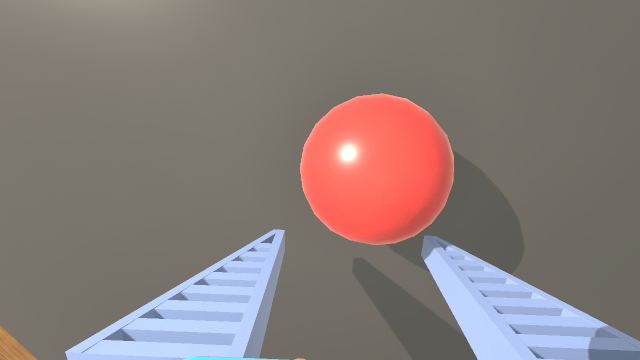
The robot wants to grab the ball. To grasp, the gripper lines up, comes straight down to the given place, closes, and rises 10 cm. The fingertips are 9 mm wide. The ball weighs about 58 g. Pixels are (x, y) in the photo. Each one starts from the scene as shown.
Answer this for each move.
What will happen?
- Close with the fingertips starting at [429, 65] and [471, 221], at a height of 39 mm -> It slips out as the fingers close.
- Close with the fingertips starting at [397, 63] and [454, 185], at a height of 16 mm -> It slips out as the fingers close.
